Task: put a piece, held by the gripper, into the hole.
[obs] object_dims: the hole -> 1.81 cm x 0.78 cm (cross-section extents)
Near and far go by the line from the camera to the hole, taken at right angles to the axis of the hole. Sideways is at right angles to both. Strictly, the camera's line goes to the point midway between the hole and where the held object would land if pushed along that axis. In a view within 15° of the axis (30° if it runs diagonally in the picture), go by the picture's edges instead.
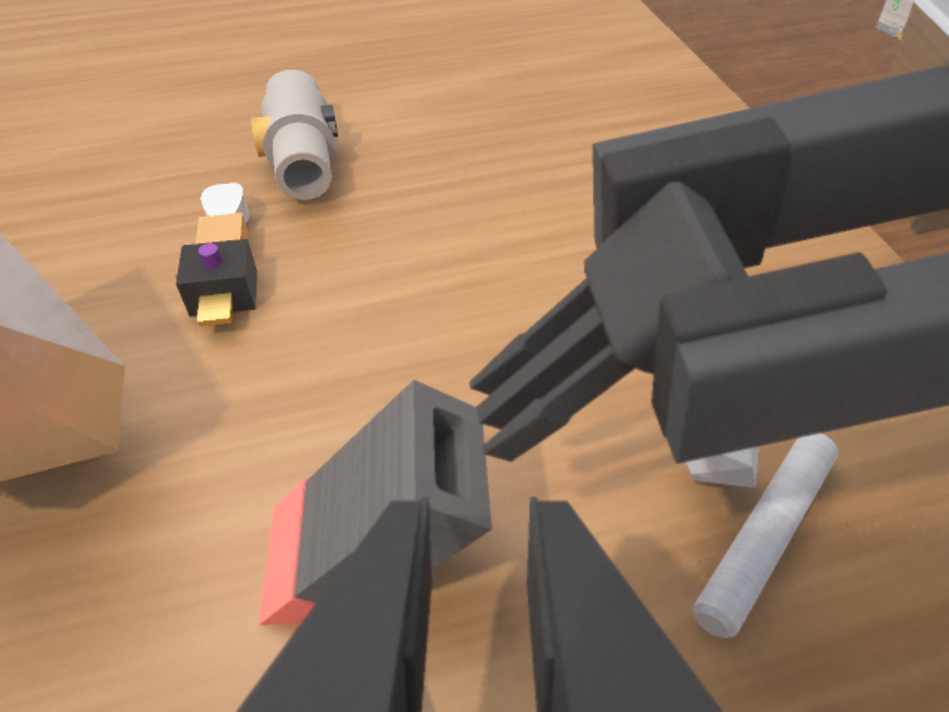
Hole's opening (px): [451, 451]
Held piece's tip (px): [490, 420]
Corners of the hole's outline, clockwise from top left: [432, 404], [466, 419], [471, 501], [435, 488]
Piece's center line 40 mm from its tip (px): [668, 274]
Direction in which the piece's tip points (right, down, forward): [-0.62, 0.55, 0.56]
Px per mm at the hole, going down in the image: 5.6
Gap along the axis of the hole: 11 mm
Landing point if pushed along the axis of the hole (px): [451, 451]
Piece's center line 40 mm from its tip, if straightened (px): [669, 275]
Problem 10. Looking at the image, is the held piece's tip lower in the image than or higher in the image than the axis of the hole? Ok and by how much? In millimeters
0 mm
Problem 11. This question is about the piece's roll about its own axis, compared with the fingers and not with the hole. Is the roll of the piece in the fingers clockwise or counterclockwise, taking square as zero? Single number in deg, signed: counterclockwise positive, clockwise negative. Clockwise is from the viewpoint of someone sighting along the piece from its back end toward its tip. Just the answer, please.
0
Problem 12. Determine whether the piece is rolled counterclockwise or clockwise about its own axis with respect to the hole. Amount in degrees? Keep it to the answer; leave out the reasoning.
Counterclockwise, 7°
